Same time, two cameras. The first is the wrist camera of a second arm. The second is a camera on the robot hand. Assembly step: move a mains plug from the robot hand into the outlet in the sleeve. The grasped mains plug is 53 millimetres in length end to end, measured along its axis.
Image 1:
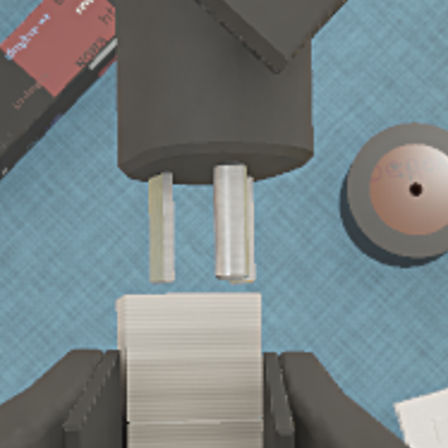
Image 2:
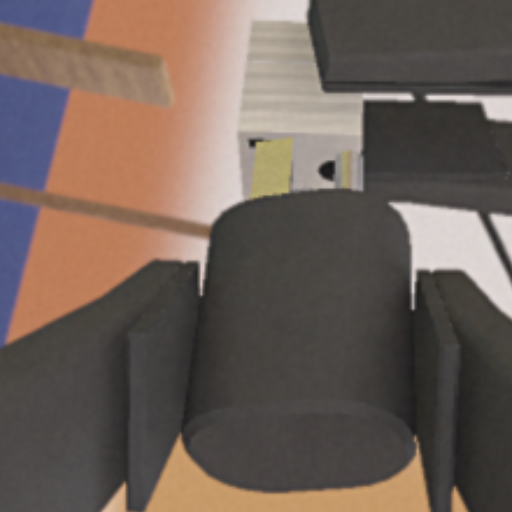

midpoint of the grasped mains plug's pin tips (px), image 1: [215, 281]
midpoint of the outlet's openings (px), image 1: [184, 296]
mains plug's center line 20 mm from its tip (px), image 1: [213, 143]
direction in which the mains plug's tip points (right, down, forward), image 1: [0.02, 1.00, -0.03]
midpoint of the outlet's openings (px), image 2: [300, 169]
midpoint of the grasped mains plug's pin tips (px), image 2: [315, 162]
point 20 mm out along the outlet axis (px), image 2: [293, 262]
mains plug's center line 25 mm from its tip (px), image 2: [308, 283]
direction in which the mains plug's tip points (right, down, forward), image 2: [0.04, -0.75, 0.66]
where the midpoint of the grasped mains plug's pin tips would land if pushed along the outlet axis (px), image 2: [315, 153]
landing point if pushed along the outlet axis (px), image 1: [216, 295]
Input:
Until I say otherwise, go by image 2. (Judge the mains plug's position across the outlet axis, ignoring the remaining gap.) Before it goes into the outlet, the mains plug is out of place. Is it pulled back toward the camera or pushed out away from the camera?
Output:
Pulled back
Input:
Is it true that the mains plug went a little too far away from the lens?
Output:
No
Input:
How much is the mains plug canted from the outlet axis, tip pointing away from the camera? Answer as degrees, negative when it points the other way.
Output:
0
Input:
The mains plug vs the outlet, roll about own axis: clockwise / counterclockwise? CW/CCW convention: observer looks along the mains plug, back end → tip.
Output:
counterclockwise
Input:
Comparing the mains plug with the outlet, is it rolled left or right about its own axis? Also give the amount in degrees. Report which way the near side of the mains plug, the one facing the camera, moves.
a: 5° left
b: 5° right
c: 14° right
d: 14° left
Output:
d
